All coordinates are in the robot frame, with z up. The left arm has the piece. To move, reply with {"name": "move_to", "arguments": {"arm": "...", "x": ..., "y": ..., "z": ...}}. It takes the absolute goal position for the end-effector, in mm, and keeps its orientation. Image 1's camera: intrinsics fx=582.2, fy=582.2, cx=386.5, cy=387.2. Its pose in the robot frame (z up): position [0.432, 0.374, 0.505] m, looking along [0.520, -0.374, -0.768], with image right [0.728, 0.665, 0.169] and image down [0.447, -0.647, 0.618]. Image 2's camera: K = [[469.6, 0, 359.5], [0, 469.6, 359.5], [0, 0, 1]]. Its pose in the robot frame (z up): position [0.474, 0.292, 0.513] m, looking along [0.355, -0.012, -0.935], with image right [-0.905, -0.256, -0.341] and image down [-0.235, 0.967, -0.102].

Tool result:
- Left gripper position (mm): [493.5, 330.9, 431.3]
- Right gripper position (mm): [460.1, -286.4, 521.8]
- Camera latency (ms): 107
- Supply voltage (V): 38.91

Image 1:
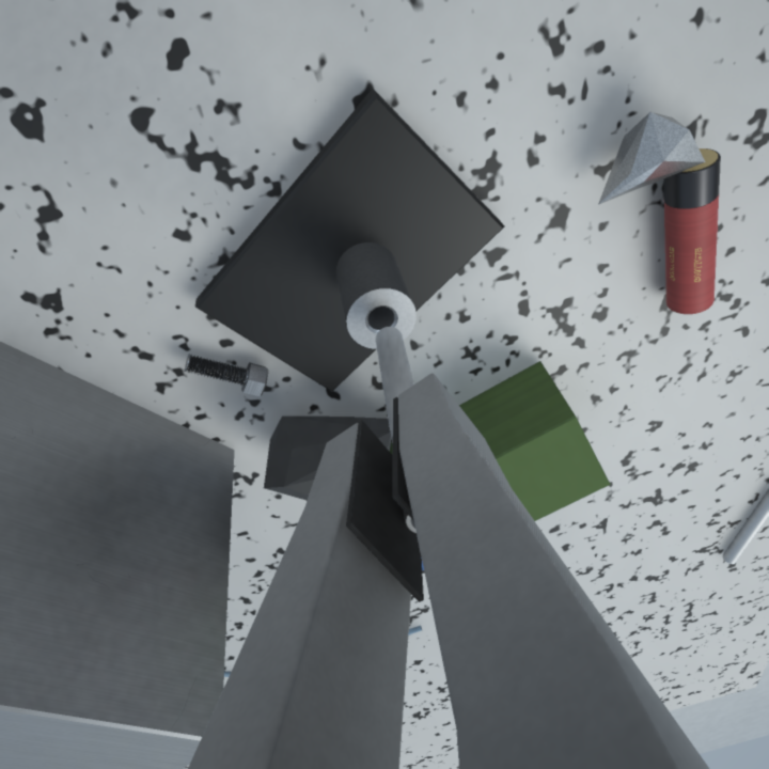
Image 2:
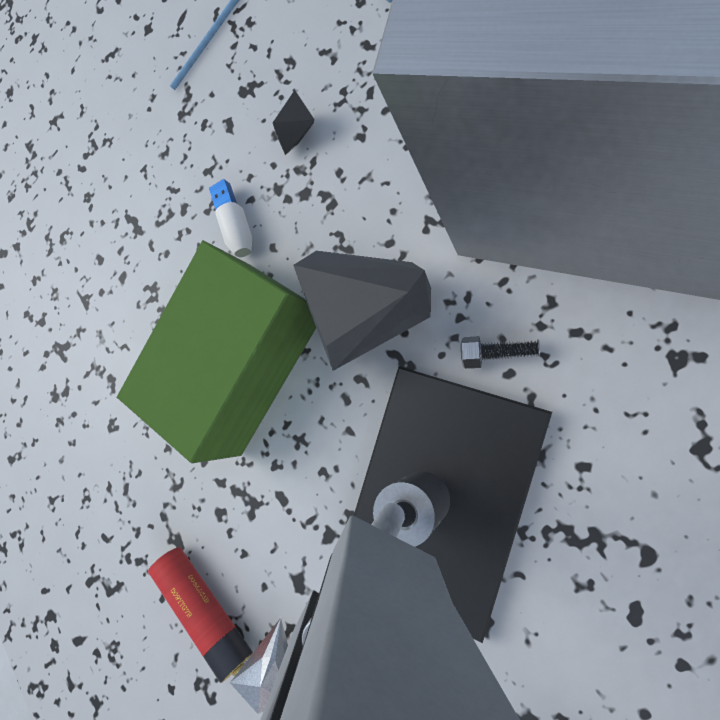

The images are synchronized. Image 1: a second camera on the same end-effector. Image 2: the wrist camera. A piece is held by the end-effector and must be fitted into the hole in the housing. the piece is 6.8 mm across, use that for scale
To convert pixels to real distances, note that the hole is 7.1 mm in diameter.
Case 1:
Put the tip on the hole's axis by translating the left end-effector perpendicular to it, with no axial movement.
{"name": "move_to", "arguments": {"arm": "left", "x": 491.9, "y": 331.5, "z": 431.3}}
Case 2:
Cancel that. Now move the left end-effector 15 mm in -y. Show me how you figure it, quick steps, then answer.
Now at [493.5, 330.9, 431.3]
Move by [0.0, -15.0, 0.0]
x: 493.5 + 0.0 = 493.5
y: 330.9 - 15.0 = 315.9
z: 431.3 + 0.0 = 431.3
So: {"name": "move_to", "arguments": {"arm": "left", "x": 493.5, "y": 315.9, "z": 431.3}}
